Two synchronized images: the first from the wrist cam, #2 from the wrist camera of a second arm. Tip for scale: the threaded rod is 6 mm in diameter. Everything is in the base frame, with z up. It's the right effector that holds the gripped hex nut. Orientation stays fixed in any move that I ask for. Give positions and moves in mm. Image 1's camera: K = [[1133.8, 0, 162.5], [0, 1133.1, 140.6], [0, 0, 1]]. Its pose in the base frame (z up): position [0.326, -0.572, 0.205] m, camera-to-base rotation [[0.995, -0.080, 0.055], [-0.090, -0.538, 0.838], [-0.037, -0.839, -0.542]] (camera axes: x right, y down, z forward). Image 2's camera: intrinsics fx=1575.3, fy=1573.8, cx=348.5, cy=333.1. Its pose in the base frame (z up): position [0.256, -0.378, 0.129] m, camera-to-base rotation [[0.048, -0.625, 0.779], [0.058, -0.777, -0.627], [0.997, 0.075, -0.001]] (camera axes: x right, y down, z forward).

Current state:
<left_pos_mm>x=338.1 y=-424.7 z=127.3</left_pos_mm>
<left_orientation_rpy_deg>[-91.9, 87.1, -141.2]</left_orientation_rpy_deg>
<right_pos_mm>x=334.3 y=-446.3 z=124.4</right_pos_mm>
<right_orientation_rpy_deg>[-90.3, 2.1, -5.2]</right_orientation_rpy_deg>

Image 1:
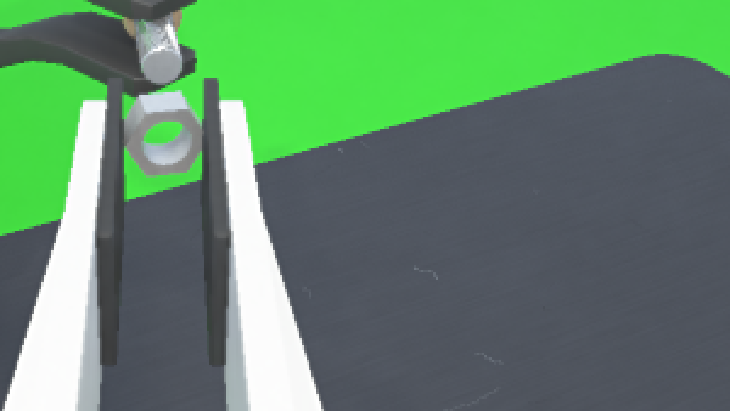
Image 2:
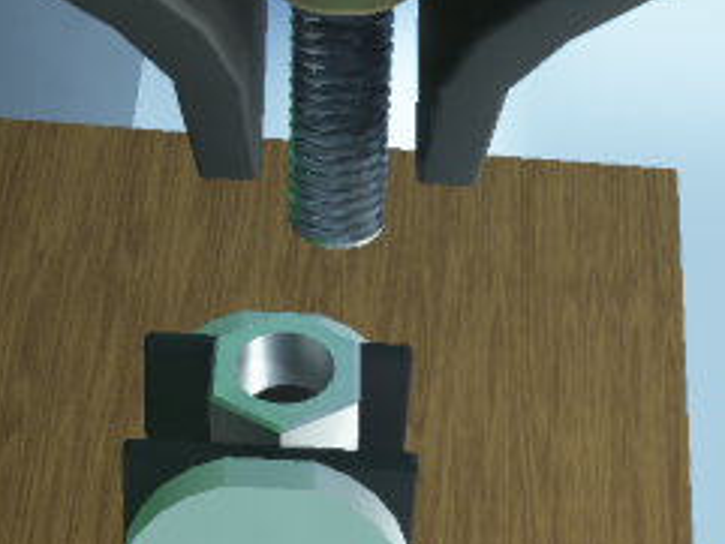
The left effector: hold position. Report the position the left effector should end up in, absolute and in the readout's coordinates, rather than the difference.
x=338.1 y=-424.7 z=127.3

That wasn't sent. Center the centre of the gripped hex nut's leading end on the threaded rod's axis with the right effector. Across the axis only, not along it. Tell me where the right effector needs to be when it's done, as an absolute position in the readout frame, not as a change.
x=335.7 y=-446.2 z=127.5
